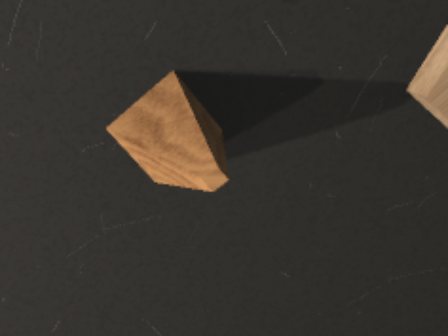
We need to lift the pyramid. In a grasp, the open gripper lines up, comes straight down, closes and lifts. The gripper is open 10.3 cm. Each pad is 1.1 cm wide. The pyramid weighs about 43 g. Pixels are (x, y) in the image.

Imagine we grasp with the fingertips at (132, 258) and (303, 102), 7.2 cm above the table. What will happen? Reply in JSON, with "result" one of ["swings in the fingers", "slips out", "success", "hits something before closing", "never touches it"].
{"result": "success"}
